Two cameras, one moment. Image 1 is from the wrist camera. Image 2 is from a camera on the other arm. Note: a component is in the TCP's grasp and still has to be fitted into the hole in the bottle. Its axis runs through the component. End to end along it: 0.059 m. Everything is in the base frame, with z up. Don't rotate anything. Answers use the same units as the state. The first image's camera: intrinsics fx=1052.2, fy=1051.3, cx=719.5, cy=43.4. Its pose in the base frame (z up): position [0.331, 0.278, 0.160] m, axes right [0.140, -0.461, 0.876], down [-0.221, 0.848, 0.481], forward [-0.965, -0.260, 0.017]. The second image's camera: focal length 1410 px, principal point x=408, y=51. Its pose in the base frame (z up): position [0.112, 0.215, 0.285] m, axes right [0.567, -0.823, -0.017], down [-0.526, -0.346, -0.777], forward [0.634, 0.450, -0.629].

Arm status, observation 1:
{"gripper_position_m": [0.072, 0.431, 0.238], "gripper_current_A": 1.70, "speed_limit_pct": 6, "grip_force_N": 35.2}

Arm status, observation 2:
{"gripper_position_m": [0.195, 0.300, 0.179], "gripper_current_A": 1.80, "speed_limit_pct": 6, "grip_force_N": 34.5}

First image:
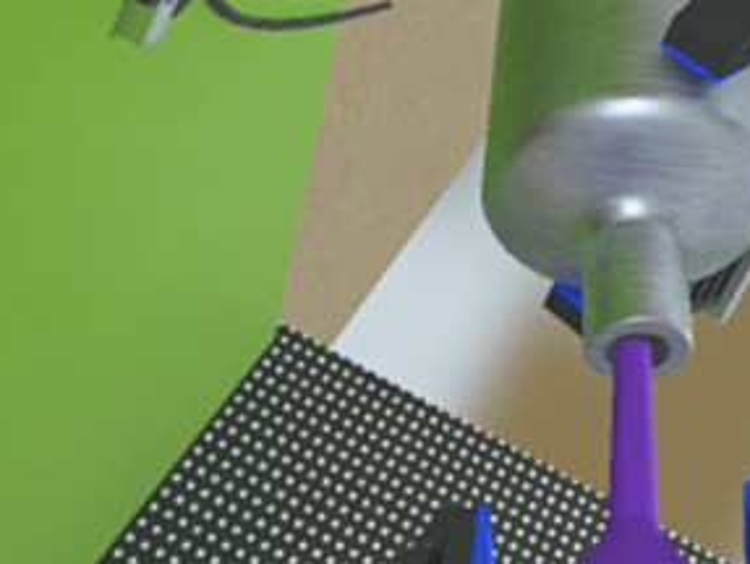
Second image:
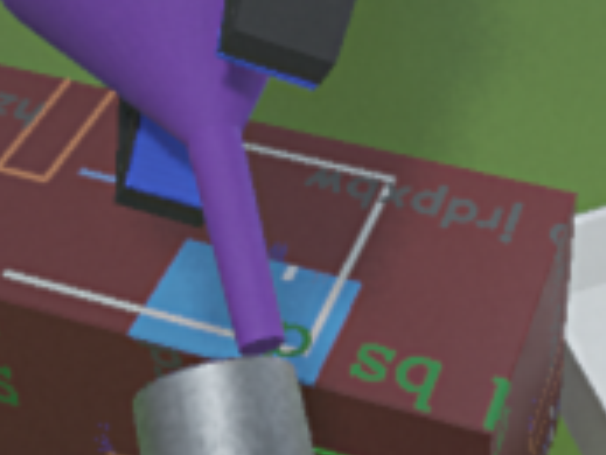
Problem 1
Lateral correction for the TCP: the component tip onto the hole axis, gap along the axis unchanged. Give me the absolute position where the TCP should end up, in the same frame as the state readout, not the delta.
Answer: [0.190, 0.303, 0.182]
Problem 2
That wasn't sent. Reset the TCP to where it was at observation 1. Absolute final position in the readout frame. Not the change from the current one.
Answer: [0.072, 0.431, 0.238]
